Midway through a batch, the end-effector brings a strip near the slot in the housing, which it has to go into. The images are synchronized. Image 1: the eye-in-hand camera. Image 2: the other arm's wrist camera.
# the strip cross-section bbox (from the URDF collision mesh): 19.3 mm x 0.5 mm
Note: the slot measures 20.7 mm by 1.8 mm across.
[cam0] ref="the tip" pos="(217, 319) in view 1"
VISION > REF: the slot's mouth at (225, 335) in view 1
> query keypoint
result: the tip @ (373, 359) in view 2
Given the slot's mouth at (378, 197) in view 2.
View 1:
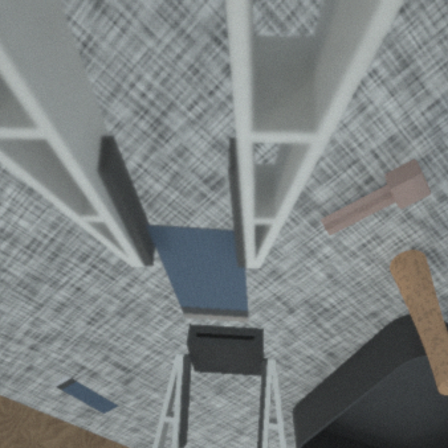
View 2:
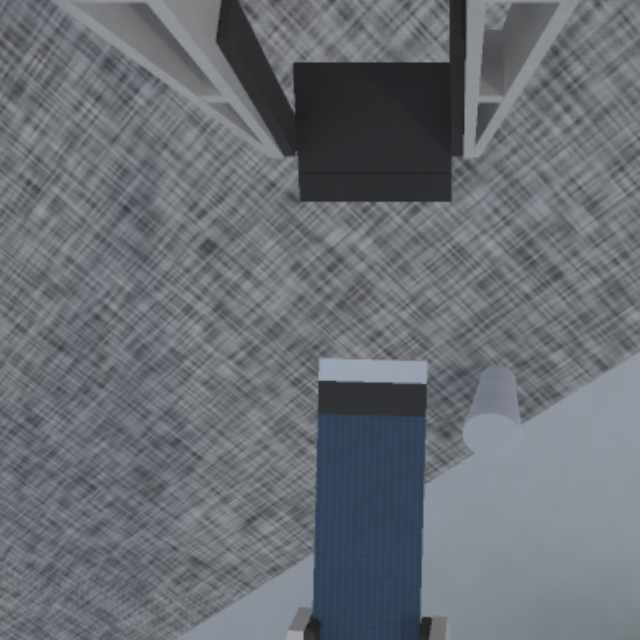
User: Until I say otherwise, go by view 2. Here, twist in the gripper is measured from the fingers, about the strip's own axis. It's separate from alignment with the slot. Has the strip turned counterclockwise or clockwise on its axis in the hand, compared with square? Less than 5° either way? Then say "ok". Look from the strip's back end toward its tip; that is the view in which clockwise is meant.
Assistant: ok
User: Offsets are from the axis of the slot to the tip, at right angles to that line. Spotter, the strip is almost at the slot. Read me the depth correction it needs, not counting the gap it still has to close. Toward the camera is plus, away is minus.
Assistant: -9.3 mm
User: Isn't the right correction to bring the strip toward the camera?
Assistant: No
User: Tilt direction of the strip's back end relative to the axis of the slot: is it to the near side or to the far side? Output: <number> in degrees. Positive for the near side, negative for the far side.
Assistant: 11.6
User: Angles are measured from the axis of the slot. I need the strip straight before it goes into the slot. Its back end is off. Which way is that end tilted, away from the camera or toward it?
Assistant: Toward the camera.
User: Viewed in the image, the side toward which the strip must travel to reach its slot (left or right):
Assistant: Right
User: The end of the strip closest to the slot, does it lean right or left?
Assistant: It leans right.
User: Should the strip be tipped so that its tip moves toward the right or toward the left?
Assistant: Its tip should move toward the left.
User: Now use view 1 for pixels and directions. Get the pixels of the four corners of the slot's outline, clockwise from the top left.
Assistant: (196, 332), (254, 335), (253, 339), (196, 336)
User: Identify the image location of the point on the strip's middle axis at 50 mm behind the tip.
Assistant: (198, 243)
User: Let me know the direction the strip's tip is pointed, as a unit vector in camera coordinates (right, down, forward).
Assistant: [-0.02, 0.30, 0.96]
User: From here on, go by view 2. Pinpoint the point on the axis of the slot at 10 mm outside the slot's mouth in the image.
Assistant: (379, 250)
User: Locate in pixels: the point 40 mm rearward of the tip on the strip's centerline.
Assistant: (367, 581)
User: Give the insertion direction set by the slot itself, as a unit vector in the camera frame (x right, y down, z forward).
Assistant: [0.00, -0.98, -0.22]
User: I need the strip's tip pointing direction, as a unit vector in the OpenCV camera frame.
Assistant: [0.03, -1.00, -0.01]
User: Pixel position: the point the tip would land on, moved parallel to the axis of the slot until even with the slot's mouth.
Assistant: (368, 207)
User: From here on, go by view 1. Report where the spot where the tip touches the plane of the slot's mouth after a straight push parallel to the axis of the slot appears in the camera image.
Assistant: (223, 359)
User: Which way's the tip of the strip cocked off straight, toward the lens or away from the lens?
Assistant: Away
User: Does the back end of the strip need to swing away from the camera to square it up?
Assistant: Yes
